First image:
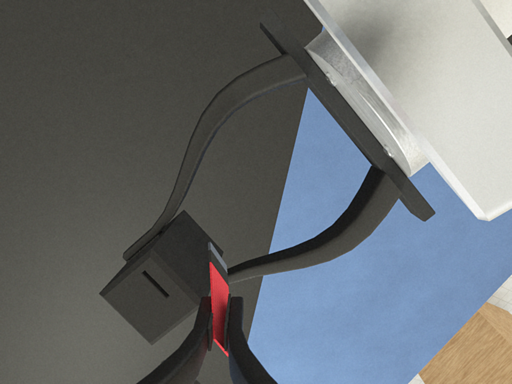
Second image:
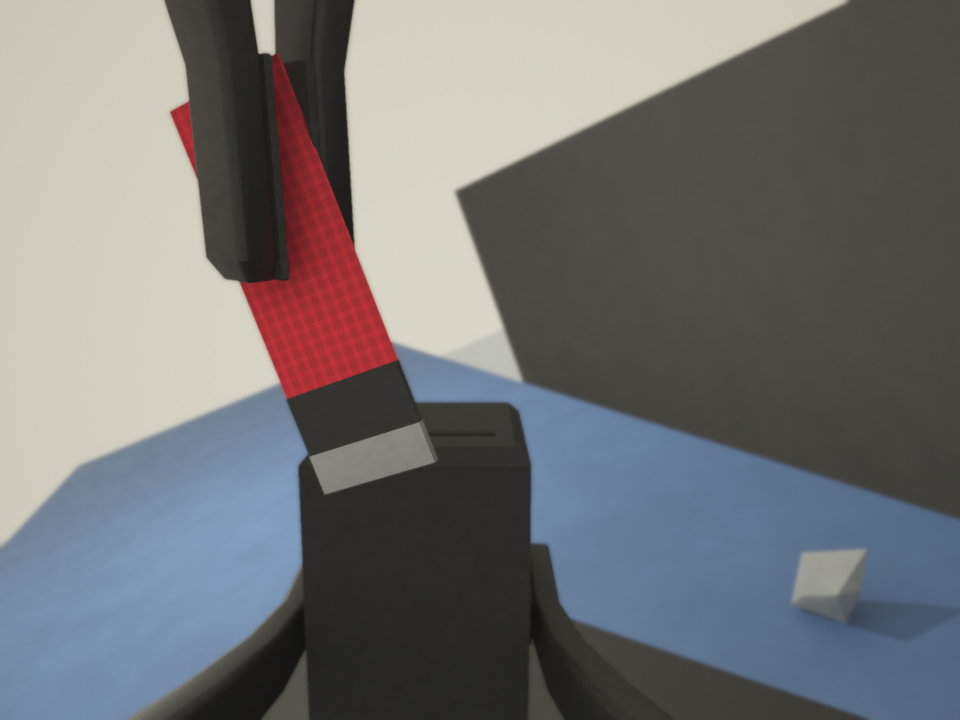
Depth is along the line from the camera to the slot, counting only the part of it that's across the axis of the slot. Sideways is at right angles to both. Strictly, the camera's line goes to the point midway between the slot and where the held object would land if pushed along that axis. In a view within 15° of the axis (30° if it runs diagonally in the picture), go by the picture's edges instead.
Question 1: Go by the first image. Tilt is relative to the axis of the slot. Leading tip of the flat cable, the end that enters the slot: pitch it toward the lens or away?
Away
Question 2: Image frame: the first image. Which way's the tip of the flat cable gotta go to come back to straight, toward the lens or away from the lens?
Away
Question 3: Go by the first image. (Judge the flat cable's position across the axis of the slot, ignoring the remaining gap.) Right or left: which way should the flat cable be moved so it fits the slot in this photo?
left
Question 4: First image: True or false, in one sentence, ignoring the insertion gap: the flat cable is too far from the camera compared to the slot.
False, it is not too far from the camera.
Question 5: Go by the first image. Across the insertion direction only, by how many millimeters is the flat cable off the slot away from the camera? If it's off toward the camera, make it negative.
-23.2 mm
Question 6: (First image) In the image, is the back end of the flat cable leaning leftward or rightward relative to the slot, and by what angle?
Rightward, 18°
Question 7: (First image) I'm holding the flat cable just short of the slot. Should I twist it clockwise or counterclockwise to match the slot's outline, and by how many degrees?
Counterclockwise, 16 degrees.
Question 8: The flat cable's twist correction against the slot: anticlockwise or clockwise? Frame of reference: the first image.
The twist correction is anticlockwise.
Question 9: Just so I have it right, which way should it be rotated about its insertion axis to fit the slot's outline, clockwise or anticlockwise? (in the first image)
Anticlockwise
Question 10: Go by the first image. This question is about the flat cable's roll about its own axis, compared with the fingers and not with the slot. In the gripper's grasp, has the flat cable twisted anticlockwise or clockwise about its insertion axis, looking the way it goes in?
Anticlockwise
